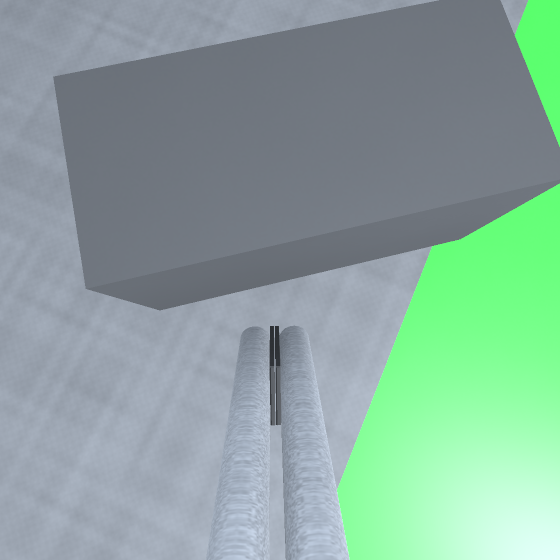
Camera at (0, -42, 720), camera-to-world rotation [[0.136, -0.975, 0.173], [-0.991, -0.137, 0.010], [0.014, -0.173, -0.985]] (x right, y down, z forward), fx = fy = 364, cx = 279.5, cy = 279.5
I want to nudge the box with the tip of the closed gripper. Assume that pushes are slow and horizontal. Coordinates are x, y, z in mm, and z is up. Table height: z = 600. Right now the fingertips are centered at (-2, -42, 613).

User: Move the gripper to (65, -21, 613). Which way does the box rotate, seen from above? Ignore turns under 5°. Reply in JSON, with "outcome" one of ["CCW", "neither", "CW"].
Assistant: {"outcome": "CW"}
